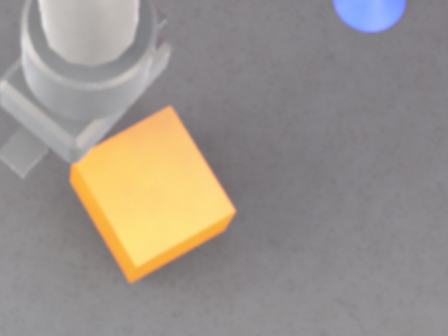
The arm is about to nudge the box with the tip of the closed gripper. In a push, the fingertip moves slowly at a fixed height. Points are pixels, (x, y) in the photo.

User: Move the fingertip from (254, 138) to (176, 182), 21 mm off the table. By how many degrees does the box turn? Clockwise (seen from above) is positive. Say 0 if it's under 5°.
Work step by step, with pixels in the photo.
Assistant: In the photo, it goes mostly left.
The center of mass is at (150, 195).
The push's line passes through the center of mass.
Pushing left, through the center of mass, slides it with almost no turn.
Answer: 0
